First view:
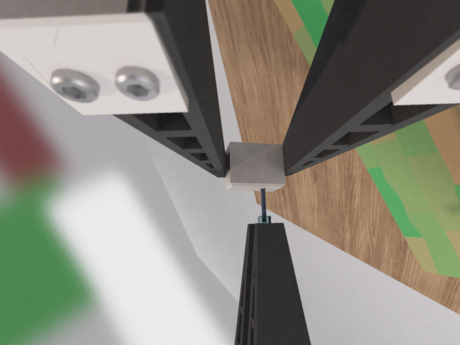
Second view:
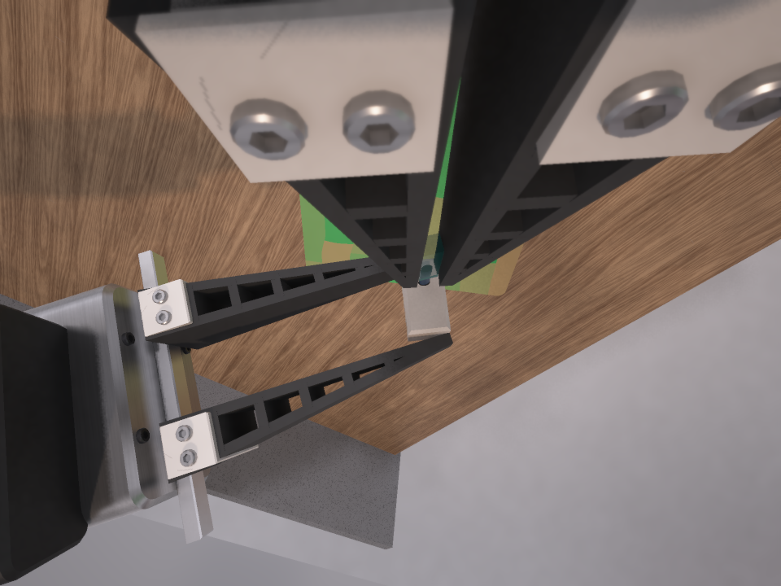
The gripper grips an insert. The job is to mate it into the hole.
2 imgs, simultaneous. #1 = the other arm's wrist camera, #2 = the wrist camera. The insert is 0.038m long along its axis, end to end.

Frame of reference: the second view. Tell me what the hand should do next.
Turn the insert 7.6° clockwise, as seen from its back end. Then push it straight in.
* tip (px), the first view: (262, 189)
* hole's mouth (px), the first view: (262, 189)
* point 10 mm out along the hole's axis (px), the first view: (263, 208)
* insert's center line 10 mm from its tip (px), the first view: (263, 209)
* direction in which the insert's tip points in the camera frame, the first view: [-0.01, -0.97, 0.24]
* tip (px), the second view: (424, 281)
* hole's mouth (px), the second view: (424, 282)
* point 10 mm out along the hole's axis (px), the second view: (425, 274)
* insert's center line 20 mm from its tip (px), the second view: (427, 265)
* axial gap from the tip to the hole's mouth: 0 mm
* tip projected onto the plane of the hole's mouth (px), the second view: (424, 281)
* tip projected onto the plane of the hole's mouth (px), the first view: (262, 189)

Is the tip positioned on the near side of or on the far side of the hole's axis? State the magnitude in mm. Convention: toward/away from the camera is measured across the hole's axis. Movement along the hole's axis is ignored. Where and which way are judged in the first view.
0 mm
